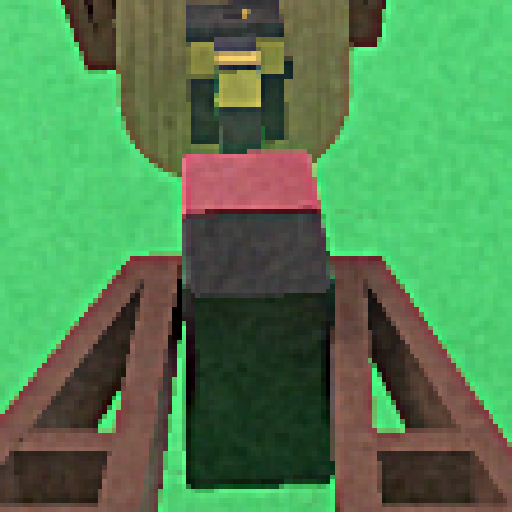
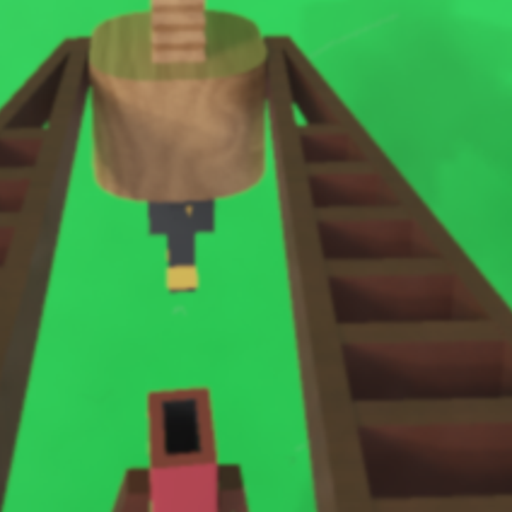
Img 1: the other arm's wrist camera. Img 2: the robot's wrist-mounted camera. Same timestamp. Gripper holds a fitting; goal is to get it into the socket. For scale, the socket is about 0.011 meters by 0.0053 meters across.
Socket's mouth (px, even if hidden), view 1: (247, 246)
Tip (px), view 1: (240, 115)
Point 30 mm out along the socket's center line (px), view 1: (235, 116)
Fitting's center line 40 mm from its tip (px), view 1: (229, 9)
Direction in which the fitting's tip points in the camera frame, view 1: [0.07, 0.24, -0.97]
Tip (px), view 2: (181, 273)
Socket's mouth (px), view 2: (181, 425)
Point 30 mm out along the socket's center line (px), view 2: (178, 266)
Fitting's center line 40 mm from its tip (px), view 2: (177, 24)
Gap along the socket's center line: 29.0 mm
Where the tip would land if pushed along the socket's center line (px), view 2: (183, 427)
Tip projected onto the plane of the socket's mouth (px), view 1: (252, 241)

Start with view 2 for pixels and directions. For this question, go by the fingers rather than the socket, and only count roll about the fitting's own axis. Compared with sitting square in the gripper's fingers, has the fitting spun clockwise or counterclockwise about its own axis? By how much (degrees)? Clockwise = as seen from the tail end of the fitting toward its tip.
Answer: Counterclockwise, 3.3°

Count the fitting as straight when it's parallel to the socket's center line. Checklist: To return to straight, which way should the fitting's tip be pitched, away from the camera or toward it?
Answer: The tip should be pitched 2.7° away from the camera.

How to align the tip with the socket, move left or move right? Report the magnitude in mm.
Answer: Left, 0.4 mm

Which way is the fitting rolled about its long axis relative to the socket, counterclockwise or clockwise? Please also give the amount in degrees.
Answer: Clockwise, 1.3°
